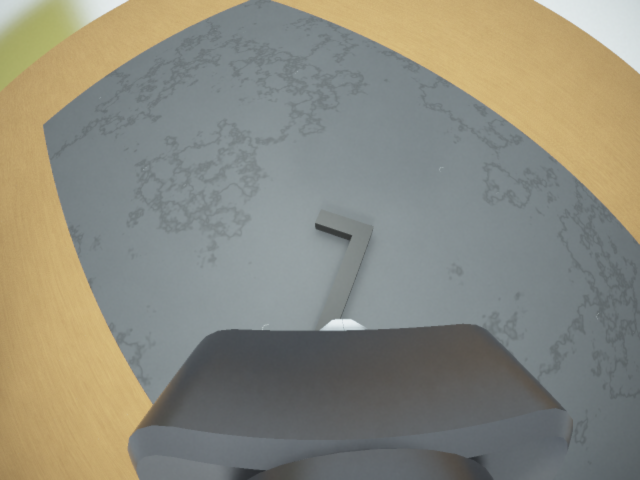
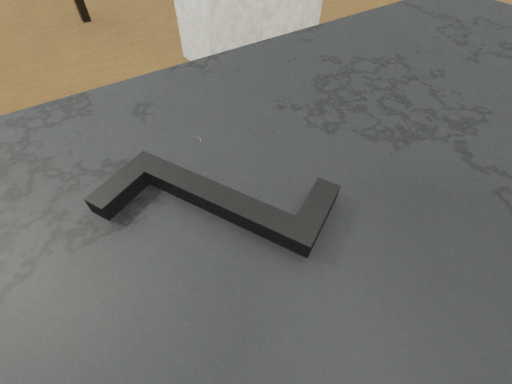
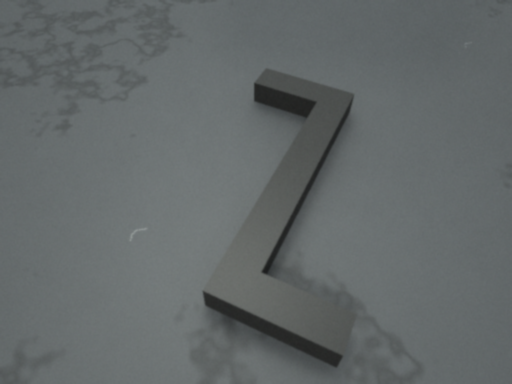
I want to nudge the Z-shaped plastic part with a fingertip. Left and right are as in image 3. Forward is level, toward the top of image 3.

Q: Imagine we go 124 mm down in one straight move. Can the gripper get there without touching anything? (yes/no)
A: no
